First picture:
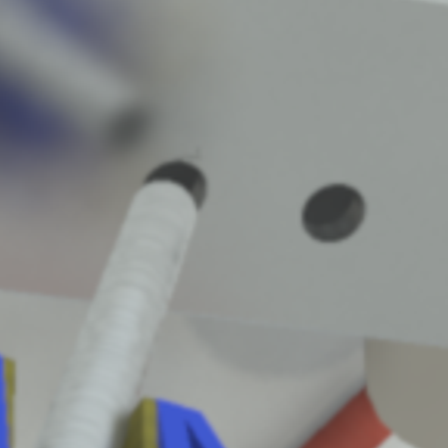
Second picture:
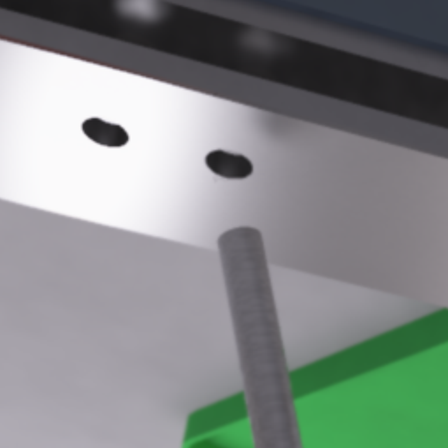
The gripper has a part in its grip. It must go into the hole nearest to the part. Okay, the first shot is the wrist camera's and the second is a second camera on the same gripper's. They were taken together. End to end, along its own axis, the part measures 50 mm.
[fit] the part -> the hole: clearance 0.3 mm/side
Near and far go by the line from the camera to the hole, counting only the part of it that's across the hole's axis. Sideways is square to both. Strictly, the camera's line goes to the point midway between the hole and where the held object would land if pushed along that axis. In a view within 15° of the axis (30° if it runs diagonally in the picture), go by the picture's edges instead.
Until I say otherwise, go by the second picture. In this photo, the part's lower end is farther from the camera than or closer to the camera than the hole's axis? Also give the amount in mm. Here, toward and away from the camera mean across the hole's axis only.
1.8 mm farther
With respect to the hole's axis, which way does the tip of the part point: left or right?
Left
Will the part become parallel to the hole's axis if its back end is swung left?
Yes
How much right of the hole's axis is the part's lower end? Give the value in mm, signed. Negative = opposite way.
3.0
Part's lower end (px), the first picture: [163, 211]
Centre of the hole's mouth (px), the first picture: [174, 191]
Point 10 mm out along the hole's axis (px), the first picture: [198, 243]
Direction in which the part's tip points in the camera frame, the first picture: [0.20, -0.47, 0.86]
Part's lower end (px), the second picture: [239, 239]
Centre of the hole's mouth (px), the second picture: [228, 164]
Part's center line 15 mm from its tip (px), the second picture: [261, 353]
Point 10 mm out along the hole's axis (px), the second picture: [213, 237]
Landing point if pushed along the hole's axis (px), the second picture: [251, 179]
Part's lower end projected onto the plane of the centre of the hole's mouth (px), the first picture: [145, 168]
